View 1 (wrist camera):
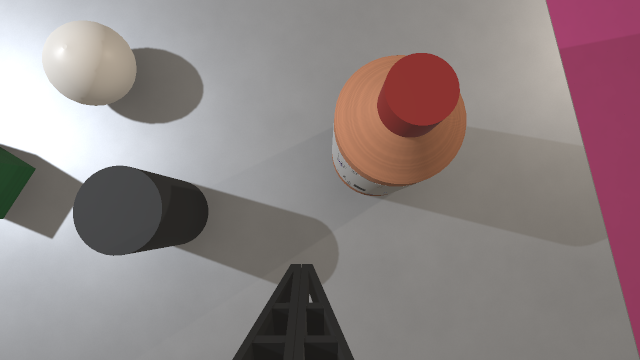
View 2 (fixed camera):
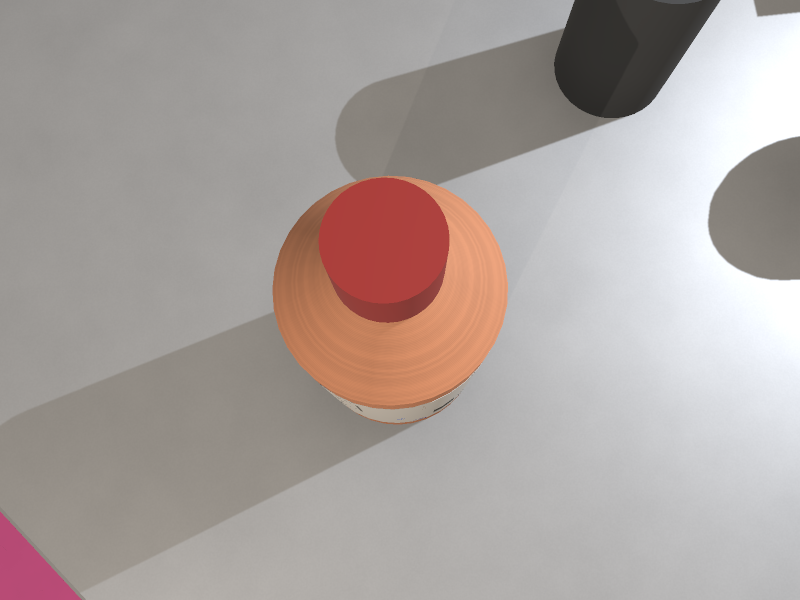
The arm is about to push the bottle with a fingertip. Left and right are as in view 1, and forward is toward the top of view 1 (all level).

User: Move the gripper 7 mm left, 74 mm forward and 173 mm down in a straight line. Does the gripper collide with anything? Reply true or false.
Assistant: true
